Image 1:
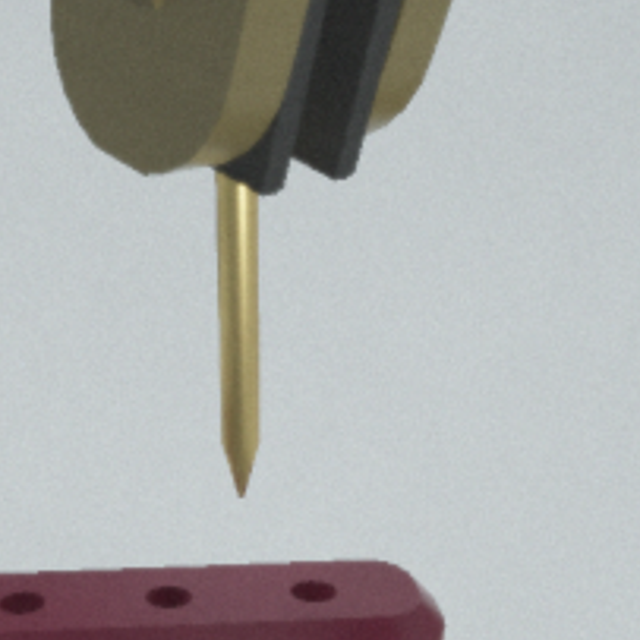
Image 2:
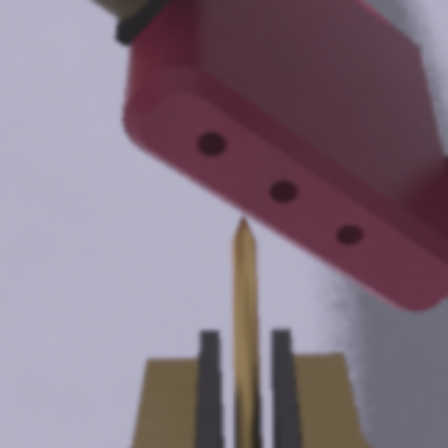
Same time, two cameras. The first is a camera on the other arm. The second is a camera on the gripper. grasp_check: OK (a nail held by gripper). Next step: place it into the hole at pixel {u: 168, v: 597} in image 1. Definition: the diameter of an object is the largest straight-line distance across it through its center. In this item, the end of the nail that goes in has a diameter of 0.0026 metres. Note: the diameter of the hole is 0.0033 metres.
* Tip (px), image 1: [241, 497]
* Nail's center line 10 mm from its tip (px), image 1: [239, 347]
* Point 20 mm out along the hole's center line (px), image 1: [165, 302]
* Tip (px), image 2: [243, 216]
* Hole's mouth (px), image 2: [283, 192]
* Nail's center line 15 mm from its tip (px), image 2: [245, 327]
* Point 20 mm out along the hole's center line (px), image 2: [292, 324]
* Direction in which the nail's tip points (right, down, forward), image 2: [-0.08, -0.76, 0.65]
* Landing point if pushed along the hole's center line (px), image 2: [242, 175]
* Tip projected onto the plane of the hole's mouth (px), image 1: [239, 586]
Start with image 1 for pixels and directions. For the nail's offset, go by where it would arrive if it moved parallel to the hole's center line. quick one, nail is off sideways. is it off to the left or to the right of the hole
to the right
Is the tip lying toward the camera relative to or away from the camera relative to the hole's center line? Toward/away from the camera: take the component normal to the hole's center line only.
Away
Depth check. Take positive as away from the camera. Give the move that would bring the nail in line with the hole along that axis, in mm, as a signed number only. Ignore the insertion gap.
-2
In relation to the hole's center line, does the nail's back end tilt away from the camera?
Yes
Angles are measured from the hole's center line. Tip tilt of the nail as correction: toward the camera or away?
As correction, the tip should be tilted 2.1° away from the camera.
